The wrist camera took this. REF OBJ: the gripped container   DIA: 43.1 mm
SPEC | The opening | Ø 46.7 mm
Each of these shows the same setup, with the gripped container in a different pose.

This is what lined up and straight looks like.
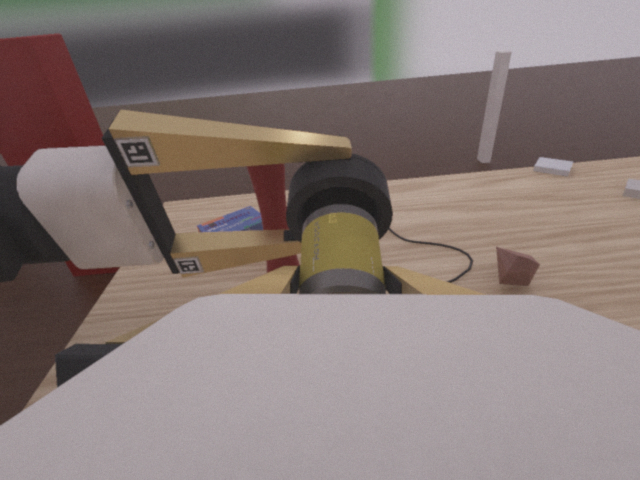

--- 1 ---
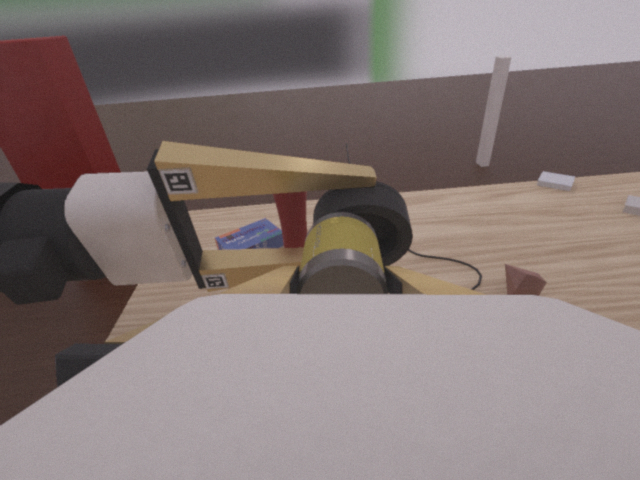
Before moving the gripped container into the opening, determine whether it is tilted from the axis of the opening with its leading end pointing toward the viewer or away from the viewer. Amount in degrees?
20 degrees away

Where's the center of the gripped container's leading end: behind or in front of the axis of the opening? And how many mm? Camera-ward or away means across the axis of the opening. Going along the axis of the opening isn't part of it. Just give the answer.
9.9 mm in front
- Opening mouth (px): [362, 242]
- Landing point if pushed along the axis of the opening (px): [340, 232]
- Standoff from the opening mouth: 9.3 mm

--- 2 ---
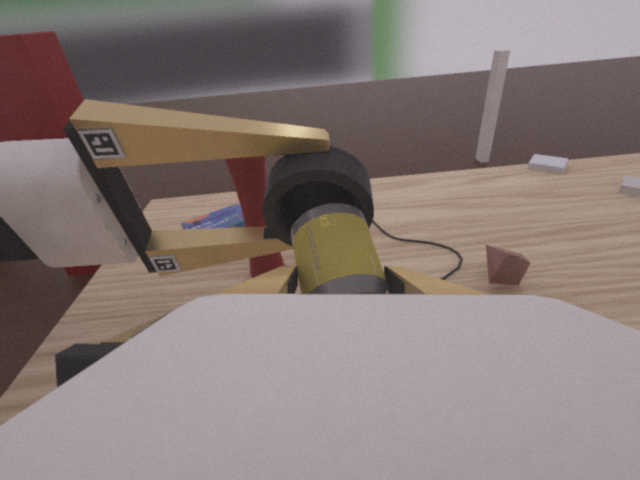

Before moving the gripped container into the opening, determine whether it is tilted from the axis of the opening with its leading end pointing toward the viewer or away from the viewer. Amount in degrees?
7 degrees toward

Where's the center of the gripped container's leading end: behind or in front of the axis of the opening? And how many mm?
4.1 mm behind
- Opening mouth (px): [318, 215]
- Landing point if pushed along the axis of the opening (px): [327, 220]
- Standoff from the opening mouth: 4.7 mm

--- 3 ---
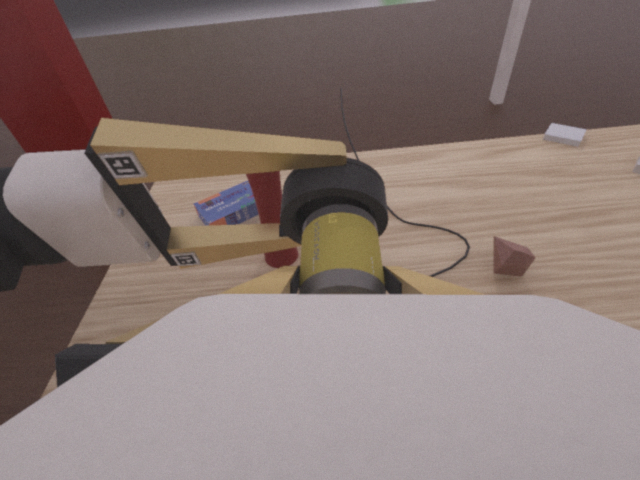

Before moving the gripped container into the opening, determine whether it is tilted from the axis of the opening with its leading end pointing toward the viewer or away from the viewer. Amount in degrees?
10 degrees away

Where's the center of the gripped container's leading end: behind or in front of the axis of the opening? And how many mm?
0.5 mm in front
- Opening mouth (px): [333, 223]
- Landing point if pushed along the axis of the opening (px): [339, 223]
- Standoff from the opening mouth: 4.7 mm

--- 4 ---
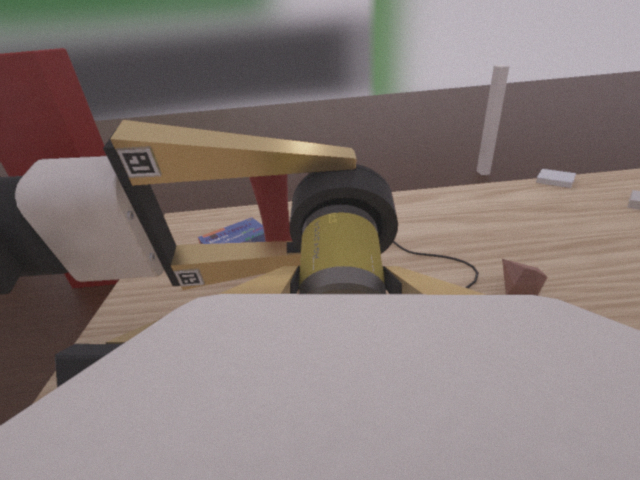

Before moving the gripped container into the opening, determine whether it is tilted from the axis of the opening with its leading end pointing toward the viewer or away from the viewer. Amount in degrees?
0 degrees

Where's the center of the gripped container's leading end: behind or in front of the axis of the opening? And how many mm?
0.9 mm in front
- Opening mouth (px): [343, 231]
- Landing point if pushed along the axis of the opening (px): [339, 230]
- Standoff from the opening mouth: 0.8 mm

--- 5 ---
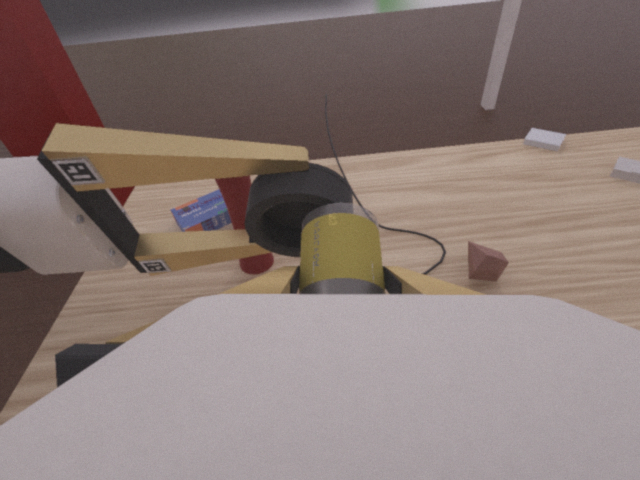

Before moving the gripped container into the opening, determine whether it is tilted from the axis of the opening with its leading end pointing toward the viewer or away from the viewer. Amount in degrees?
0 degrees

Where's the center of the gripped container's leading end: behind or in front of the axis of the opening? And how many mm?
5.7 mm in front
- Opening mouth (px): [299, 229]
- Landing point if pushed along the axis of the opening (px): [339, 224]
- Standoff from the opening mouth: 0.2 mm

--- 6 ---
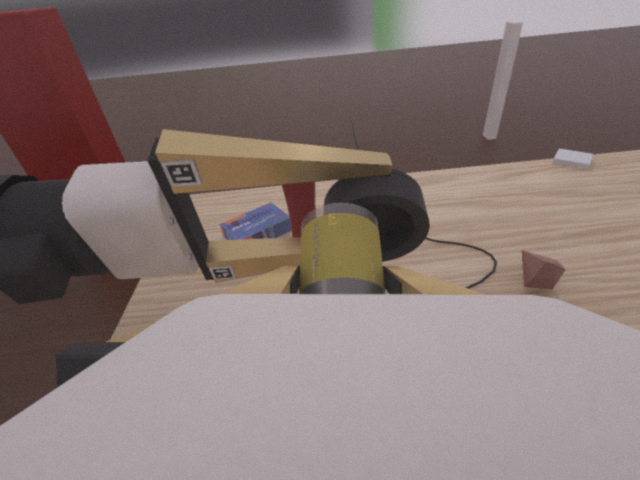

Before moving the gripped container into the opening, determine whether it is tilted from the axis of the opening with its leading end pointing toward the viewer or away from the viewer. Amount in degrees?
5 degrees toward

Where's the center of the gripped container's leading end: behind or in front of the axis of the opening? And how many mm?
15.6 mm in front
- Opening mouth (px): [375, 232]
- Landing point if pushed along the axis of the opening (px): [339, 218]
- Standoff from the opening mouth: 4.6 mm

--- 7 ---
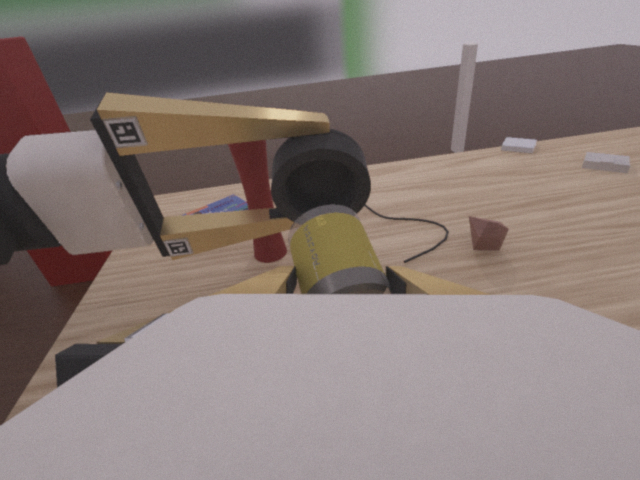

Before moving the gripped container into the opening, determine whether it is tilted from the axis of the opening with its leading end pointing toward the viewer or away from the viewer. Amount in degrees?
1 degree toward

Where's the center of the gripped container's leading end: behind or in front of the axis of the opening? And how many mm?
2.4 mm behind
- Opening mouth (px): [321, 192]
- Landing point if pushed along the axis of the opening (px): [320, 195]
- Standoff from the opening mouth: 31.9 mm
